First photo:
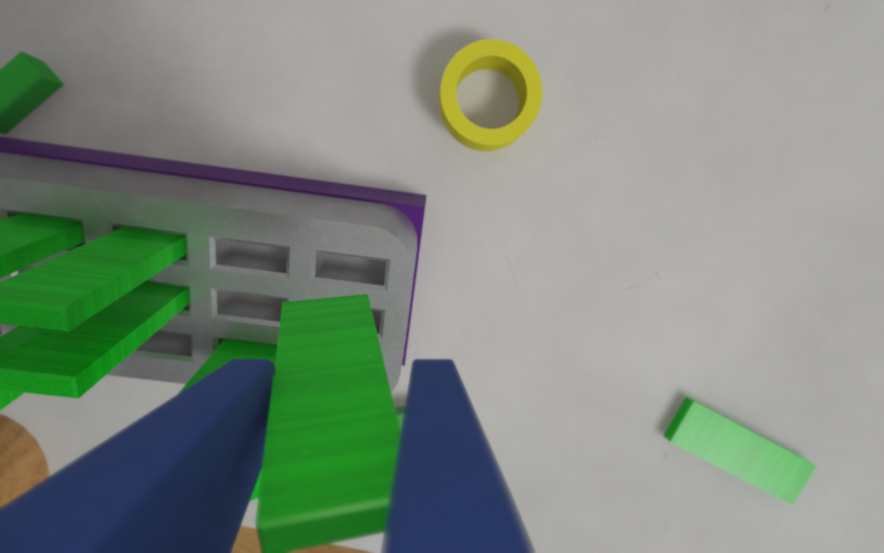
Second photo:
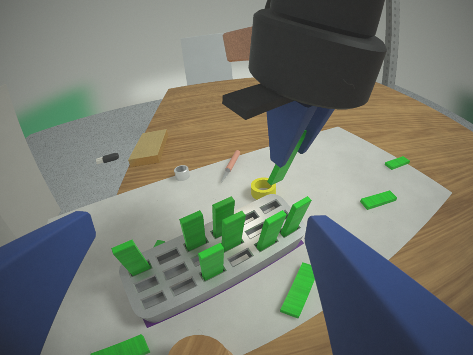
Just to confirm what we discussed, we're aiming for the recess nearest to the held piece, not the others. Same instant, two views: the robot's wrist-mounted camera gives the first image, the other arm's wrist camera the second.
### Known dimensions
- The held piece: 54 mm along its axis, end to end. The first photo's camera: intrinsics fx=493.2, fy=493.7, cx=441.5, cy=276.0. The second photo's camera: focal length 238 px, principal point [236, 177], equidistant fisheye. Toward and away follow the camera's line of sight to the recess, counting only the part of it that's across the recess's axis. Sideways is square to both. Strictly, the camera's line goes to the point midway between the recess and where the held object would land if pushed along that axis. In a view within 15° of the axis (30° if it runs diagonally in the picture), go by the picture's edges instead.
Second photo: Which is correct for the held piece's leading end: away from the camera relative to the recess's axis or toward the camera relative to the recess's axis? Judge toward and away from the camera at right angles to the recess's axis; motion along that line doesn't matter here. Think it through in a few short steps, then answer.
The second photo: tip at [274, 181], recess at [270, 206]
The first photo: tip at [326, 307], recess at [349, 270]
Let g be the gap along the axis, d the offset away from the second photo's camera, and s the offset to the right in the second photo
s ≈ -2.8 mm
In the second photo it looks 22.1 mm out along the axis: 0.6 g + 0.8 d + 0.01 s = 22.1
In the first photo it looks 8.9 mm out along the axis: 0.39 g - 0.8 d + 0.46 s = 8.9
Solving: g = 32.6 mm, d = 3.2 mm
=> Away
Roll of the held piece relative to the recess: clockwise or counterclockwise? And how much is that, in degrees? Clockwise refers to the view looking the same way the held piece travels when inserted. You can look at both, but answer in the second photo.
Counterclockwise, 8°
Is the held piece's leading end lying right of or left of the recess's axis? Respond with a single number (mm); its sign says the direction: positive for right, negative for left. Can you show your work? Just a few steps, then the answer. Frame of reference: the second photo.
Tip at [274, 181], recess at [270, 206]
Gap along the axis ≈ 32.7 mm
Pushed straight in, it lands at [268, 203]
Its miss has a component of 2.8 px left
Scale that way ≈ 1.02 px/mm
Offset = 2.8 / 1.02 = 2.7 mm
=> -2.7
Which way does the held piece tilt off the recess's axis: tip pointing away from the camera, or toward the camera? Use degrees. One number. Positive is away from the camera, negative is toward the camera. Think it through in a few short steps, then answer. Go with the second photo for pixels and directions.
If it were straight, the held piece would be seen about 43° from end-on
It's seen about 54° from end-on
Its rear end leans 54 - 43 = 11° away from the camera, so its tip points toward the camera
=> -11
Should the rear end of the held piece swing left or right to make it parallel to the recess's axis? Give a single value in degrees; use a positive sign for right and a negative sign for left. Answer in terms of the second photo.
-9
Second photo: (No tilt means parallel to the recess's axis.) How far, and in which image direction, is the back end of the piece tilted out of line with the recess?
9° to the right
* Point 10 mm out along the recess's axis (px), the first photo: [342, 284]
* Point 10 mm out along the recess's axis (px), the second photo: [272, 200]
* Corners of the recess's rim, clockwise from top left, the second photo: [260, 207], [276, 199], [280, 205], [265, 213]
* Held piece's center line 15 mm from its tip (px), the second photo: [281, 168]
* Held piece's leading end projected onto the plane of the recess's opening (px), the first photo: [353, 256]
